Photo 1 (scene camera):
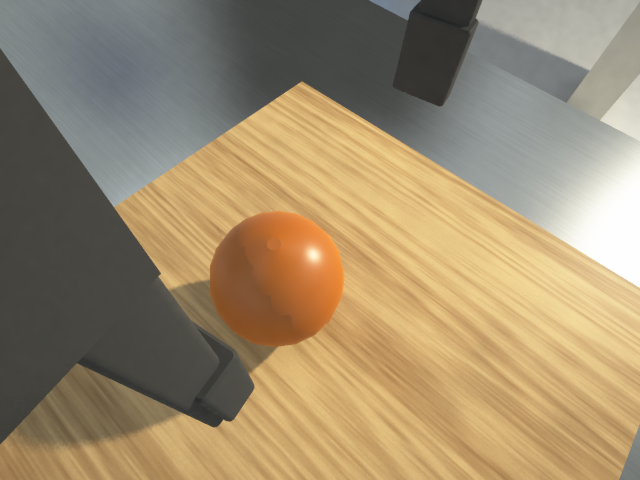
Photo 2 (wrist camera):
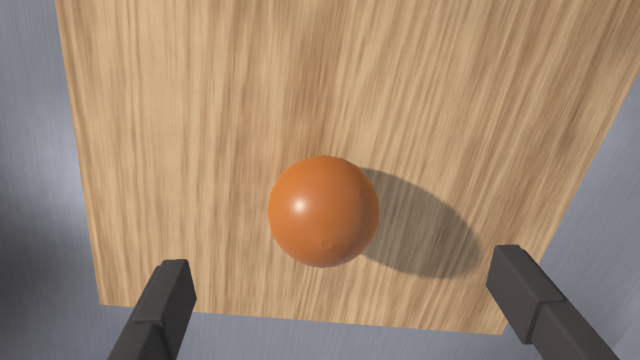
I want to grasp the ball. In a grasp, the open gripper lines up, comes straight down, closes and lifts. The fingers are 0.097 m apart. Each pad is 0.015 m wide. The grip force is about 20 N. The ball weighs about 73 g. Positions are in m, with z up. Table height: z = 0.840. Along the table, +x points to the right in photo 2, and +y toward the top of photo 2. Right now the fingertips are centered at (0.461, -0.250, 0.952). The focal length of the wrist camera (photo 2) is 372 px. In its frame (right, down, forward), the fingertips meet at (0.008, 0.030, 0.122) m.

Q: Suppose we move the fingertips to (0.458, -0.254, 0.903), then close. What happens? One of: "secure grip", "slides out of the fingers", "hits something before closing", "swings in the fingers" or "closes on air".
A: closes on air

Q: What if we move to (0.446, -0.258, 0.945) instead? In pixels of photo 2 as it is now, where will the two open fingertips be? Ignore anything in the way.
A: (158, 285) and (434, 273)

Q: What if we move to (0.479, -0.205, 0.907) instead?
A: (256, 103) and (508, 95)

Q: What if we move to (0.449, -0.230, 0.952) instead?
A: (142, 230) and (463, 217)

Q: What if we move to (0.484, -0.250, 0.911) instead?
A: (274, 210) and (499, 201)
